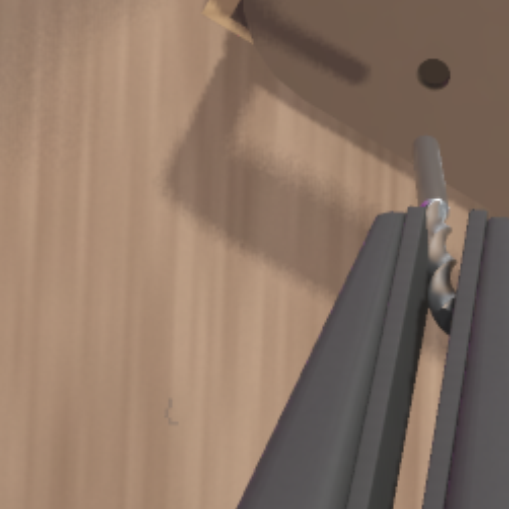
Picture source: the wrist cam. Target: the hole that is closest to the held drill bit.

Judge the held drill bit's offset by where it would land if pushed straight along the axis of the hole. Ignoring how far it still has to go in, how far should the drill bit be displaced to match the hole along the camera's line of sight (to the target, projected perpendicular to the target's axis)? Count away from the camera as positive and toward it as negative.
-4.5 mm
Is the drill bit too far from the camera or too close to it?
Too far from the camera, by 4.5 mm.
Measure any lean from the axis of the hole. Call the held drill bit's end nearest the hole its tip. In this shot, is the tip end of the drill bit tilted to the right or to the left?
It's tilted to the left.
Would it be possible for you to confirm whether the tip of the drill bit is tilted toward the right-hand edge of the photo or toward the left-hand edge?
It is tilted toward the left-hand edge.
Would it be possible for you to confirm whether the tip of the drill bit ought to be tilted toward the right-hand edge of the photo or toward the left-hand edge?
It ought to be tilted toward the right-hand edge.
